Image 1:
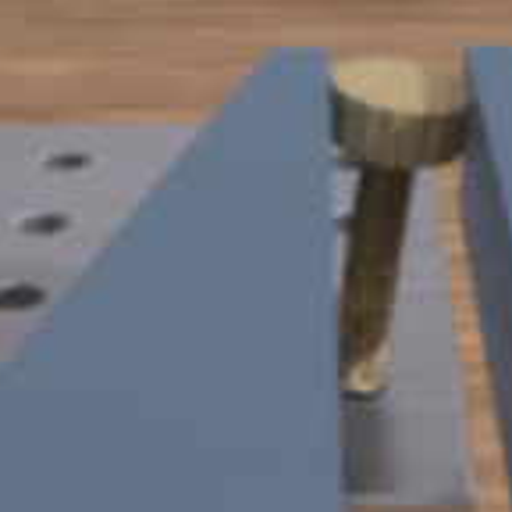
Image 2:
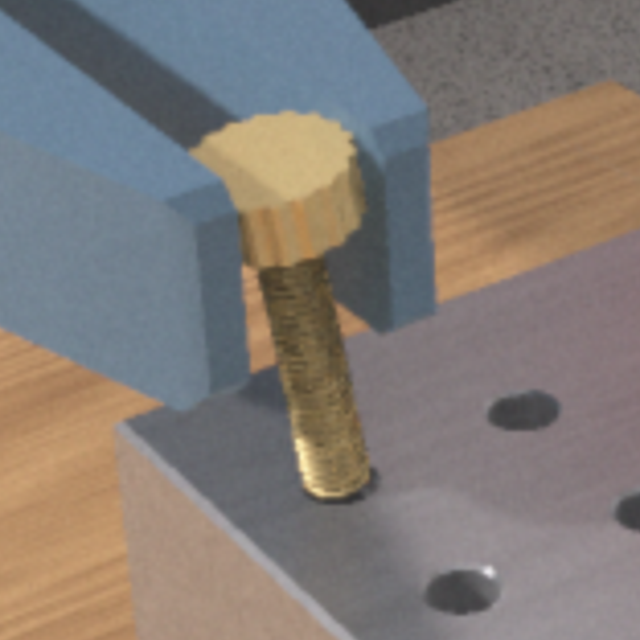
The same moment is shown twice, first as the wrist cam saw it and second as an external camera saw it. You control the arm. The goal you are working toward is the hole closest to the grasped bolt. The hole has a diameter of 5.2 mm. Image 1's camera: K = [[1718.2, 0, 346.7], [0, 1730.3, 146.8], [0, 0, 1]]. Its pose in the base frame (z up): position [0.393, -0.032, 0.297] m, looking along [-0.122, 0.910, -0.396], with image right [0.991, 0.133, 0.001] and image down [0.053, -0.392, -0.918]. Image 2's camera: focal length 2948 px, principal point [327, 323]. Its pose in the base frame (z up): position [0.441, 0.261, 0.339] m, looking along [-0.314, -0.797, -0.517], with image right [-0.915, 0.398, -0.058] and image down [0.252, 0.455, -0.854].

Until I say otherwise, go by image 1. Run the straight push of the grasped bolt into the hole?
No. Tilt the grasped bolt's tail end 8.1° to the left, pivoting on its tip. Then push it straight in.

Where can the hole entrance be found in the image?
[352, 381]

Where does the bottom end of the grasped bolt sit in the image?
[353, 377]

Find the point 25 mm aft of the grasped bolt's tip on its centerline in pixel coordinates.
[396, 112]

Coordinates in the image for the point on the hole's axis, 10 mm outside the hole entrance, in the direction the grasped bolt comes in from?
[352, 279]

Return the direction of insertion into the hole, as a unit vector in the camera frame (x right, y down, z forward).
[0.00, 0.92, 0.40]

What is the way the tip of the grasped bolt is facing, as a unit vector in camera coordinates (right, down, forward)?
[-0.14, 0.91, 0.39]

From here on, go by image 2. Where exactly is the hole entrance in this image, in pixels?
[339, 482]

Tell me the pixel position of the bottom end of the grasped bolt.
[338, 476]

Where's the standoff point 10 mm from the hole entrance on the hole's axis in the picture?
[332, 364]

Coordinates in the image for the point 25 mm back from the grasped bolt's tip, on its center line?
[273, 189]

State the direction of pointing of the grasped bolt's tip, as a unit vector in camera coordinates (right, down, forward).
[0.18, 0.80, 0.57]

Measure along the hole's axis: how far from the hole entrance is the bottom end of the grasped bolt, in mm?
0.5 mm

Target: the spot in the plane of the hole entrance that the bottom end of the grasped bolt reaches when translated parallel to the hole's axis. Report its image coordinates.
[338, 481]

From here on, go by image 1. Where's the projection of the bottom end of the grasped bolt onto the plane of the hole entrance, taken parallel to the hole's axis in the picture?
[353, 382]

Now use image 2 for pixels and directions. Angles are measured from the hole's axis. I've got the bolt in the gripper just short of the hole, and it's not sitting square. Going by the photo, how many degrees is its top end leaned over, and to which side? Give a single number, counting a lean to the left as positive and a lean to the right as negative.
7.0°
